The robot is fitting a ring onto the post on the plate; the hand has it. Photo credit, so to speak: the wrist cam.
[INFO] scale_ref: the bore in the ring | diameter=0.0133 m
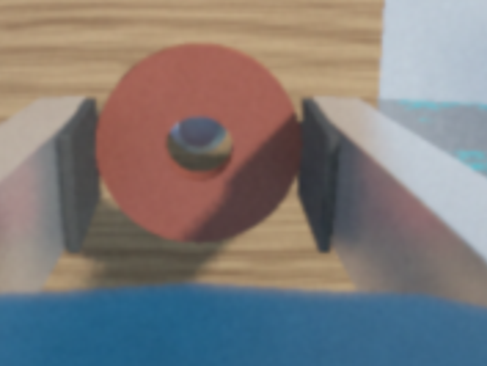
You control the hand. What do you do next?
It's lined up and straight, so guide it straight on.
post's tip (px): (198, 127)
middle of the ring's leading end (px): (198, 141)
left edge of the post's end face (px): (178, 127)
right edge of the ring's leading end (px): (298, 141)
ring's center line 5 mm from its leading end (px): (198, 149)
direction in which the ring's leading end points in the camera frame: [0.00, -0.33, 0.95]
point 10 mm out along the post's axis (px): (198, 141)
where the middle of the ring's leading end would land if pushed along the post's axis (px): (198, 127)
